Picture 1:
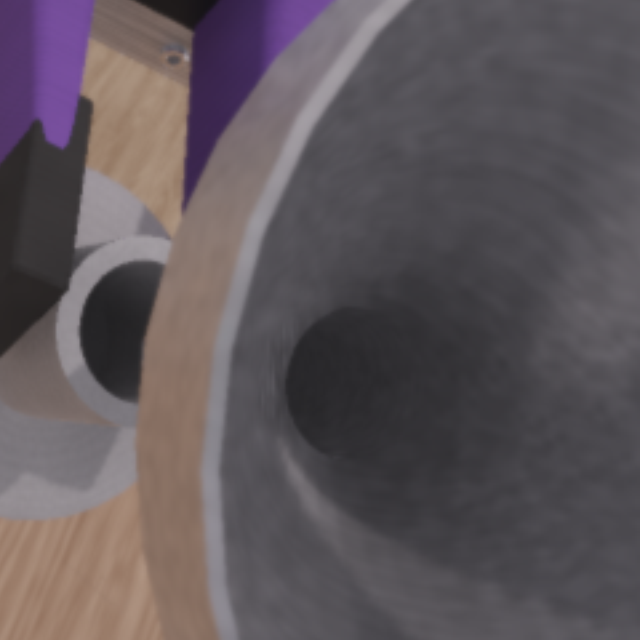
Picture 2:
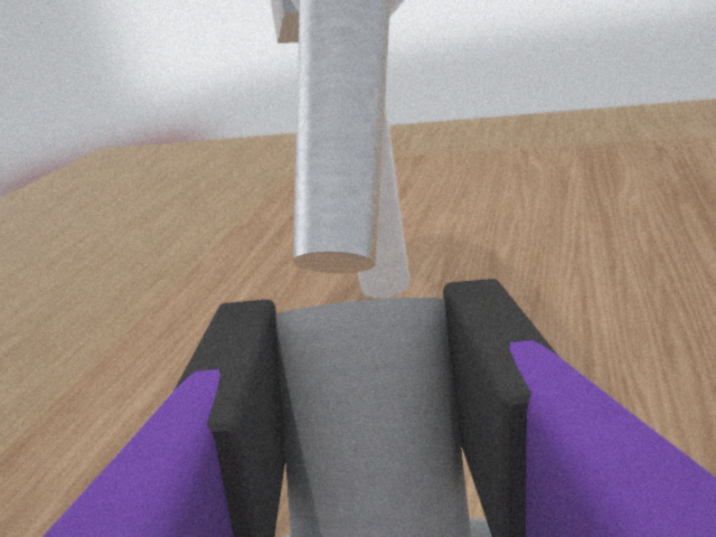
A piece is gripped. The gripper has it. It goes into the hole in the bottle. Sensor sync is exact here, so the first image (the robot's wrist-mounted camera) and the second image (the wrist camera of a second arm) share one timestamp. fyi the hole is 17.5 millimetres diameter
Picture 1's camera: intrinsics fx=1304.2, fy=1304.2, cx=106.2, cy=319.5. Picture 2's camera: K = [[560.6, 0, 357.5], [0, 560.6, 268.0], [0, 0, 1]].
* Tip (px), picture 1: (189, 355)
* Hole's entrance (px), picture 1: (145, 332)
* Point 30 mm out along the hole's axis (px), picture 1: (277, 325)
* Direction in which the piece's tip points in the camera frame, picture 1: [-0.27, -0.03, 0.96]
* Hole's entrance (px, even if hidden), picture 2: (360, 308)
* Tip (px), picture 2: (334, 263)
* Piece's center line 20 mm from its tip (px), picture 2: (339, 137)
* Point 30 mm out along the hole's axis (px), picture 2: (341, 105)
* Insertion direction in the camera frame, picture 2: [0.09, 0.98, -0.15]
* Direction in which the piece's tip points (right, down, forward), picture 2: [-0.03, 0.97, -0.25]
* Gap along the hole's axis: 7.0 mm
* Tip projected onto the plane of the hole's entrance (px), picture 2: (338, 311)
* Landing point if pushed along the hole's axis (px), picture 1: (162, 356)
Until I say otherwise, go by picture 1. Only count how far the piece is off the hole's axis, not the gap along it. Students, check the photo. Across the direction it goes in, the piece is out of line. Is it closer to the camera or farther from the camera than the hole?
Farther
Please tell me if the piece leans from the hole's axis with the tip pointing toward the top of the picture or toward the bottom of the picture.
Up
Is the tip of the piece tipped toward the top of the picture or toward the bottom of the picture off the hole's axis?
Up
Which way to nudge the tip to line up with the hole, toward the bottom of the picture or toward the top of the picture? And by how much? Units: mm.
Up, 2.9 mm
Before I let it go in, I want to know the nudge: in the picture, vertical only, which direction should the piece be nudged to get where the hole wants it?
Up
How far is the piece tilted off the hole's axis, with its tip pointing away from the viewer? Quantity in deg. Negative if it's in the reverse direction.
9
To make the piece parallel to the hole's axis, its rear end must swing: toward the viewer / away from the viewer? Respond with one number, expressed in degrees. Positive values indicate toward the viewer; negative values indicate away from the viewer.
-9
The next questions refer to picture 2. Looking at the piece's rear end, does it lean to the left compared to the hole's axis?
No
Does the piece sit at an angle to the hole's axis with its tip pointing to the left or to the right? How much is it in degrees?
Left, 7 degrees
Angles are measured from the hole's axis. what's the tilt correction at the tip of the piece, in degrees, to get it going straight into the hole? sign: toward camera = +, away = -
-6°
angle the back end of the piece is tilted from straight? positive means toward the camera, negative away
-6°
